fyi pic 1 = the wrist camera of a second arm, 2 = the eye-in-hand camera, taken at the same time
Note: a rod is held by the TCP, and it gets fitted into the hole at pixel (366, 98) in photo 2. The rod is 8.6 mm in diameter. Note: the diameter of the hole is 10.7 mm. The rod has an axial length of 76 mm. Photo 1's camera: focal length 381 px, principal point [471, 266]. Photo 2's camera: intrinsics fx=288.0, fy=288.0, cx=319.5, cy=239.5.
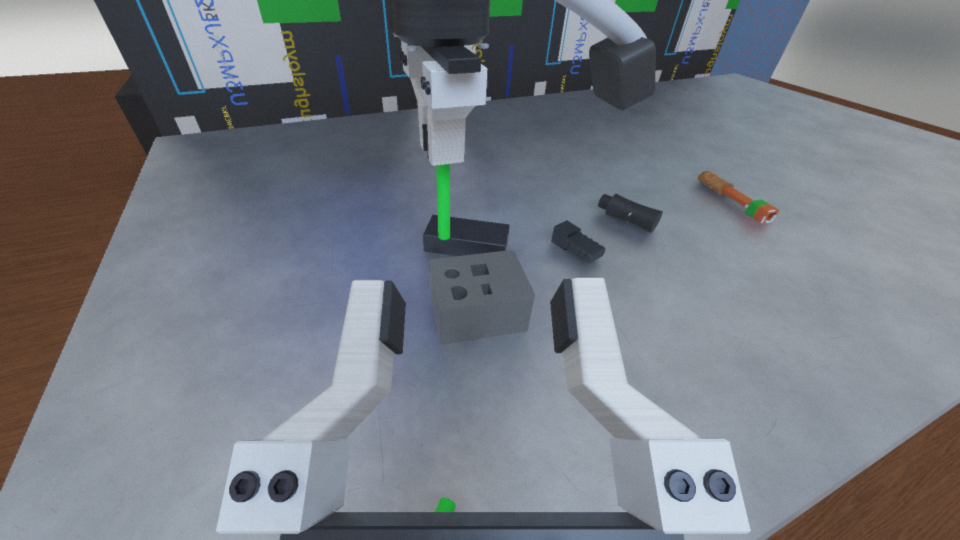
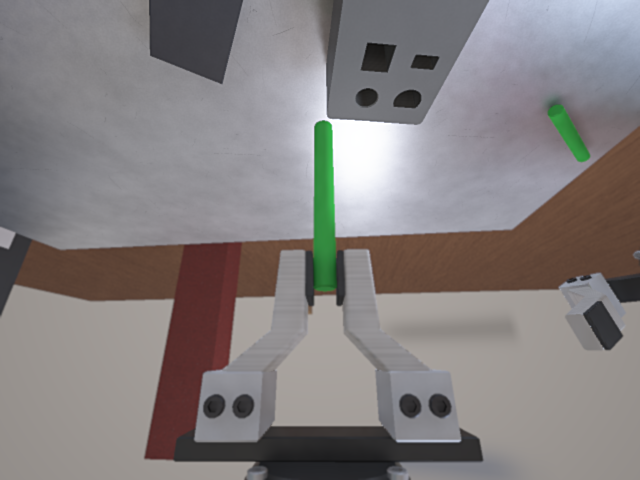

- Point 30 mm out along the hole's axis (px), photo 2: [370, 148]
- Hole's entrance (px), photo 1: [452, 273]
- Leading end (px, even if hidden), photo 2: [323, 125]
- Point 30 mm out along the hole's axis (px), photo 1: [452, 239]
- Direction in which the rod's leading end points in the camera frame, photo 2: [0.00, -0.92, 0.38]
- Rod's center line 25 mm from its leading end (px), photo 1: [443, 207]
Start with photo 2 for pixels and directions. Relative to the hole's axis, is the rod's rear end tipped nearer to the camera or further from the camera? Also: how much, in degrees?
0°
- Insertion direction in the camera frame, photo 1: [-0.03, 0.76, 0.65]
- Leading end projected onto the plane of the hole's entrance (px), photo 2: [323, 98]
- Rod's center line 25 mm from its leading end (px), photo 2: [323, 171]
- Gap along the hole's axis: 17.1 mm
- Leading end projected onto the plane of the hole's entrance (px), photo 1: [444, 255]
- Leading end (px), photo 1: [444, 237]
